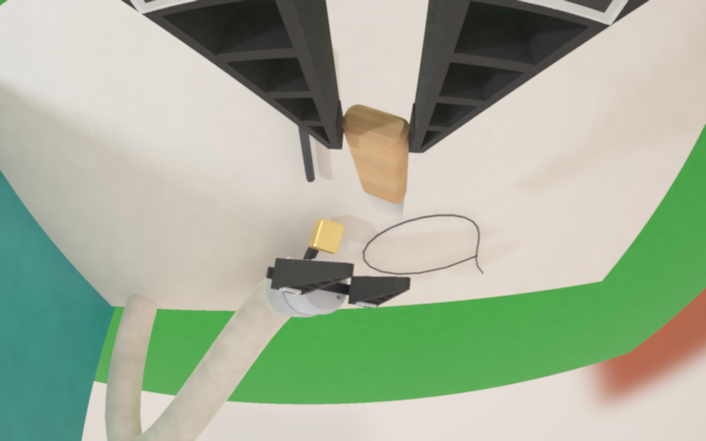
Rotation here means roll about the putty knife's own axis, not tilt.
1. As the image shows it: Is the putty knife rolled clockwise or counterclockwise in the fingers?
Clockwise
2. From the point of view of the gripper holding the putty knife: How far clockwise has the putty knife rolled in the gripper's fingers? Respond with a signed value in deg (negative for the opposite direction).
20
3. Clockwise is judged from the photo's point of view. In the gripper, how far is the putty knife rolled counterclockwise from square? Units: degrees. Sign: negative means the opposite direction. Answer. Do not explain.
-20
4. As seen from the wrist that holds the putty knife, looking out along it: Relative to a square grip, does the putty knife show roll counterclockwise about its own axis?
No
